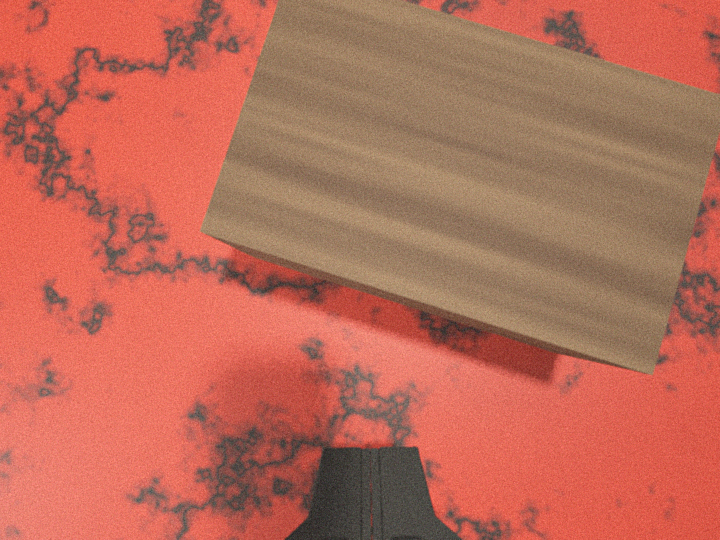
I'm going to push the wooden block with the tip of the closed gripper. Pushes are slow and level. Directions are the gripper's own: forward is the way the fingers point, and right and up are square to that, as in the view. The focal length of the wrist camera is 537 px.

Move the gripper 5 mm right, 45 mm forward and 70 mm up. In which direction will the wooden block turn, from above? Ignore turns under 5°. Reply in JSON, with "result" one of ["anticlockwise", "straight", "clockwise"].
{"result": "clockwise"}
